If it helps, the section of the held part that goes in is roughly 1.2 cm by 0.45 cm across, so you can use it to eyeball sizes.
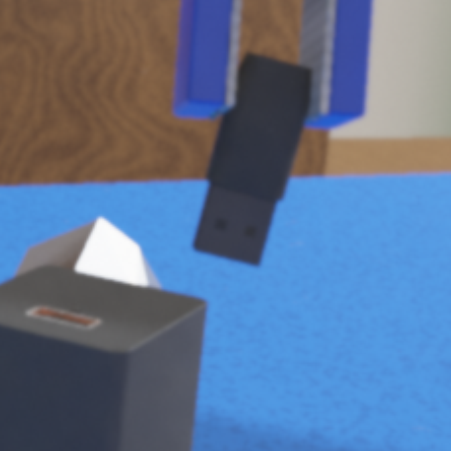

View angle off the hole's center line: 72°
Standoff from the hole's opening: 19 mm
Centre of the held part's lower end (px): [225, 257]
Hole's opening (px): [63, 317]
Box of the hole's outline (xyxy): [29, 307, 98, 327]

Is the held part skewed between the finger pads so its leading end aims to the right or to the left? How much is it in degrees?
Left, 10°

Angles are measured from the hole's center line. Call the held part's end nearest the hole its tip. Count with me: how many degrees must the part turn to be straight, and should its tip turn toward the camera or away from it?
7 degrees, away from the camera.

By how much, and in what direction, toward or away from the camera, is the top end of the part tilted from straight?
7° away from the camera

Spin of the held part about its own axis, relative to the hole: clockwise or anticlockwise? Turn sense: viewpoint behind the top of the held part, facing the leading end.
Anticlockwise
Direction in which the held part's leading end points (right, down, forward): [-0.26, 0.96, 0.12]

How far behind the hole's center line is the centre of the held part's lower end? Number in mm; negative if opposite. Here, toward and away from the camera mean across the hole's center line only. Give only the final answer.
-15

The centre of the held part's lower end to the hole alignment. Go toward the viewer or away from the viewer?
Away
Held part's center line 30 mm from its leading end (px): [271, 90]

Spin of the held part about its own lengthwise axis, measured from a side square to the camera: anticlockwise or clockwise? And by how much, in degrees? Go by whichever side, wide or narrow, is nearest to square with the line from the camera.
Anticlockwise, 10°

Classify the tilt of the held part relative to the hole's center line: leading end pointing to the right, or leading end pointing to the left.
Left

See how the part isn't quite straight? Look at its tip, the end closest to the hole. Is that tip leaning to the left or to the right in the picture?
Left
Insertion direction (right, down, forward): [-0.09, 0.97, 0.24]
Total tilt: 12°
